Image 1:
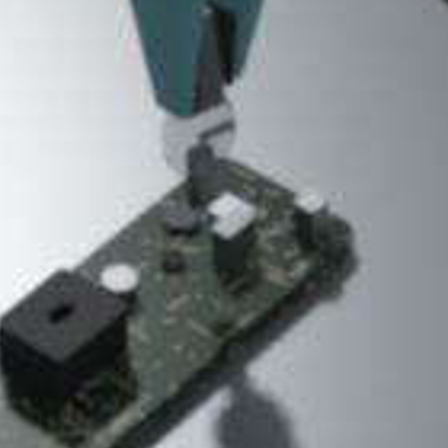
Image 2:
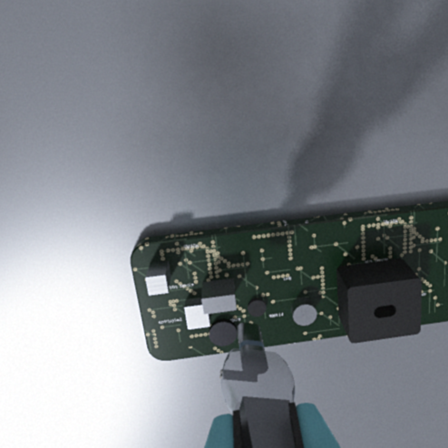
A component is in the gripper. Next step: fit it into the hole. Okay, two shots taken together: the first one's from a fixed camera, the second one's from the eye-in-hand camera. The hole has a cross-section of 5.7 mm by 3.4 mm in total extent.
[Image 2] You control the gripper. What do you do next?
Swing the component's tail end 2.1 degrees toward the viewer, pivoting on its tip. Twist it 18.2 degrees anticlockwise, as seen from its tail end. Move the component 31 mm to the right and 12 mm away from the viewer. Then push it straight in.
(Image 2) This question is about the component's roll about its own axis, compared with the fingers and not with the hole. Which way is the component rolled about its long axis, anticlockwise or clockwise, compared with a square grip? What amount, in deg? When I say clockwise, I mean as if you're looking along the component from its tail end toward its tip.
18.3 degrees clockwise
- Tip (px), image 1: x=202, y=202
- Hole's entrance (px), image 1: x=61, y=312
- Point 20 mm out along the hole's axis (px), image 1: x=59, y=228
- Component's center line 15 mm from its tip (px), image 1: x=199, y=140
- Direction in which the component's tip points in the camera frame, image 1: [0.01, 0.77, 0.63]
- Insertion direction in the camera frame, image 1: [-0.03, 0.78, 0.62]
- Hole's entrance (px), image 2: x=385, y=311
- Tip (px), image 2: x=248, y=328
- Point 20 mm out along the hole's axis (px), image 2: x=419, y=367
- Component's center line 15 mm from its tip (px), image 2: x=256, y=375
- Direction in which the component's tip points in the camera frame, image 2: [-0.14, -0.32, 0.94]
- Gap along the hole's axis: 5 mm
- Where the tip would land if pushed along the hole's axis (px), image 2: x=247, y=315
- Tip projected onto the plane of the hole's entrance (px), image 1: x=201, y=222
